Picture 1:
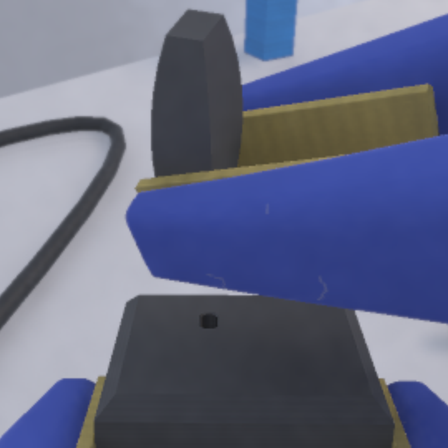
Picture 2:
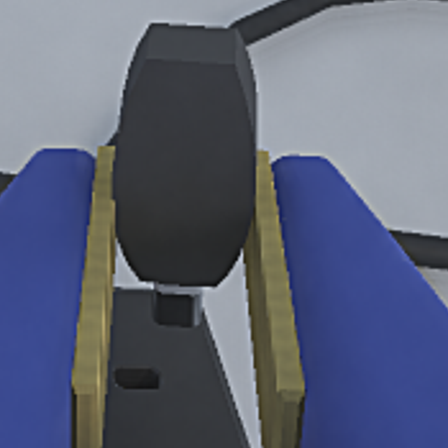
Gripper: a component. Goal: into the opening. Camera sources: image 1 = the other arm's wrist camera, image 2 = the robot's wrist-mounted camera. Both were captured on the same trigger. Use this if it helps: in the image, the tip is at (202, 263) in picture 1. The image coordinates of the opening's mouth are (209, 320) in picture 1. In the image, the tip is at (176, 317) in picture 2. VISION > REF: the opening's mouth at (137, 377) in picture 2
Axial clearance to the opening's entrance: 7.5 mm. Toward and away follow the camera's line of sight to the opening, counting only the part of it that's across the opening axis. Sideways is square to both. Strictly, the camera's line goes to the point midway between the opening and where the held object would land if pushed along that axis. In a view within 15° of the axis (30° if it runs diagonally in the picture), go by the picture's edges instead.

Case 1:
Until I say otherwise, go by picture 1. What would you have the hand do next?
Tilt the component's back end 20° farther from the camera, pivoting on its tip. Twist it 19° counterclockwise, as seen from its back end. Move the component 0.8 mm right and 1.1 mm closer to the camera. Then slide it straight in.
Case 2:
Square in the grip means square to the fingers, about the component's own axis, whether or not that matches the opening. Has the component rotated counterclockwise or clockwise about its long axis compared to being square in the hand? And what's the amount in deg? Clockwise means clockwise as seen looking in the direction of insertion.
4° clockwise
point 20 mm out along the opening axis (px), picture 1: (209, 170)
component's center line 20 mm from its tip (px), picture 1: (198, 127)
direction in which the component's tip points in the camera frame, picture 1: [0.00, 0.69, 0.72]
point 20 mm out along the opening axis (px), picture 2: (223, 229)
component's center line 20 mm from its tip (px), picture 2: (185, 158)
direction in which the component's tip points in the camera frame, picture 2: [-0.02, 0.74, 0.67]
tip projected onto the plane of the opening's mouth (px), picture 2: (146, 369)
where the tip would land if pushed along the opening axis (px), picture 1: (203, 316)
